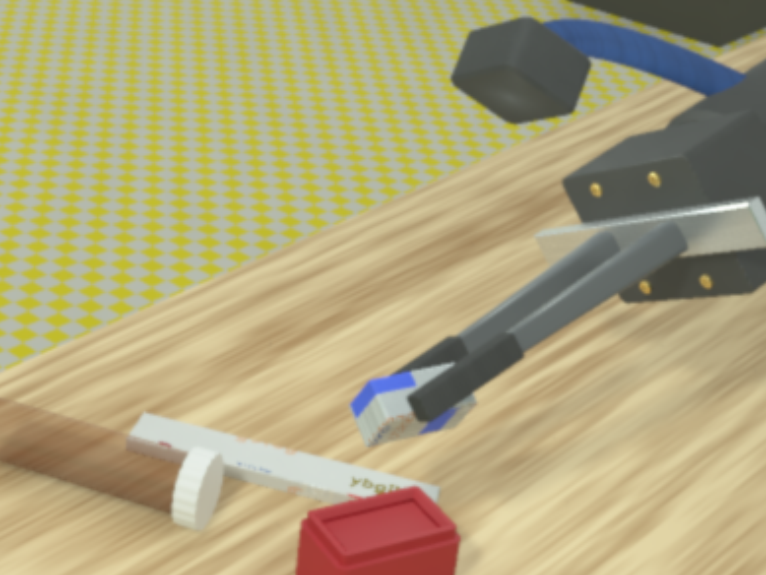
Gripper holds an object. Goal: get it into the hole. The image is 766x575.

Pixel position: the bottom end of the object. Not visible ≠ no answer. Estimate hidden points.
(401, 418)
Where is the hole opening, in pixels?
(381, 519)
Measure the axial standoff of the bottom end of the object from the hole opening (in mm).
40.4 mm
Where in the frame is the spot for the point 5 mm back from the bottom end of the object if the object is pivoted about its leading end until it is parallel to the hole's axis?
(402, 405)
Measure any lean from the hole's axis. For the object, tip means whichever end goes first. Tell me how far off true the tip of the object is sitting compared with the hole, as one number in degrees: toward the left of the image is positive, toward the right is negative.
18°
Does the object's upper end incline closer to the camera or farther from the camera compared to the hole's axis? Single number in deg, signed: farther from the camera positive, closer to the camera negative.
-27
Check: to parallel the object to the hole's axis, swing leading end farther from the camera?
no
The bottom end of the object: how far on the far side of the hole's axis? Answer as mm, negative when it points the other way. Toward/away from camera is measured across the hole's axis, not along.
3.9
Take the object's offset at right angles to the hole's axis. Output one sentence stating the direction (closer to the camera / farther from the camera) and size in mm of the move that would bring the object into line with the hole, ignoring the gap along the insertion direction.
Move it 3.9 mm closer to the camera.
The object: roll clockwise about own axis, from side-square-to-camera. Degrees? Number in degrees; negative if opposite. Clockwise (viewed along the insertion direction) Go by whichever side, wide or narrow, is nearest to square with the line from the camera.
31
